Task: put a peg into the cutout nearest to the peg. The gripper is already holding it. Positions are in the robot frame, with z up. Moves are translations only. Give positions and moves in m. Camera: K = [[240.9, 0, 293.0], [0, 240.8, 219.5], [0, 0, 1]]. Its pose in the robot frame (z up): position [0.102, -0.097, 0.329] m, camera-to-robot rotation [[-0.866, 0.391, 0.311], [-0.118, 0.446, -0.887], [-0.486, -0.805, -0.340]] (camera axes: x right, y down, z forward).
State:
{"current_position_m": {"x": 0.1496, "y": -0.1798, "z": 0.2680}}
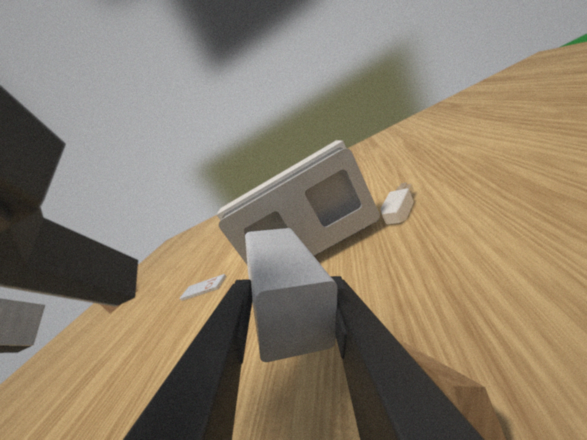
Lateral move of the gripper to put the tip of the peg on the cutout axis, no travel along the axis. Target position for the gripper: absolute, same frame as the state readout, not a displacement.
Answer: {"x": 0.1503, "y": -0.1796, "z": 0.2666}
